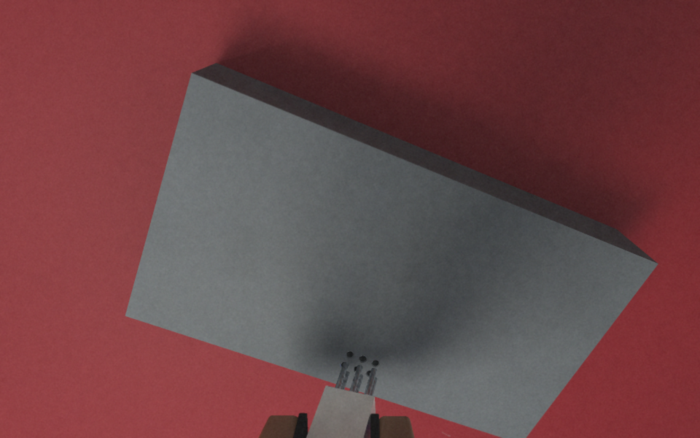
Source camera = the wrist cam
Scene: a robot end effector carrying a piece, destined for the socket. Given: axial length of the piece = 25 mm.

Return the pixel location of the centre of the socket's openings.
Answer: (360, 364)

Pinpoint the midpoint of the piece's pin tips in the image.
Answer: (360, 371)

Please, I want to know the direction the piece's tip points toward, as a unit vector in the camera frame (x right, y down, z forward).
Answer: [0.28, -0.59, 0.76]

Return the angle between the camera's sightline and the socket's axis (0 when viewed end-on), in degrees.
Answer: 40°

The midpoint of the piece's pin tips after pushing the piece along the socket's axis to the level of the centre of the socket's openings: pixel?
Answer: (360, 361)

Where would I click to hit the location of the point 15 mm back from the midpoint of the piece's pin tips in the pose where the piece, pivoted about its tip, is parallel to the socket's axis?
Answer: (361, 419)

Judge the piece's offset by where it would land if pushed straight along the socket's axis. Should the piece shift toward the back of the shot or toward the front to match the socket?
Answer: Toward the back

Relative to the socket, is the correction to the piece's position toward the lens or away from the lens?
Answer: Away from the lens

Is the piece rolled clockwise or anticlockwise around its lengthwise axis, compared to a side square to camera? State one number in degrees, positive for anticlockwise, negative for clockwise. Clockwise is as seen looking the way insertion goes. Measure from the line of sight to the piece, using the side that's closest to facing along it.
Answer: 13

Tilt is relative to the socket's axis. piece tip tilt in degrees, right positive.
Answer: 17

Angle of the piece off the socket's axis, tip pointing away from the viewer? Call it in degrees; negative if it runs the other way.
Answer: -14

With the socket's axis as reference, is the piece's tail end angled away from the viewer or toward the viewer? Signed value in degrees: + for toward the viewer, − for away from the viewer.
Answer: -14

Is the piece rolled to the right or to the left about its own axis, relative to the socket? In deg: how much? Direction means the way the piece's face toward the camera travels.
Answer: left, 24°

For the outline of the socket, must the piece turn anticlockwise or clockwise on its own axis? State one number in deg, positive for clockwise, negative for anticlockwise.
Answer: 24

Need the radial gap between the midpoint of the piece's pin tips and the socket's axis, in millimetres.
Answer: 1.1 mm
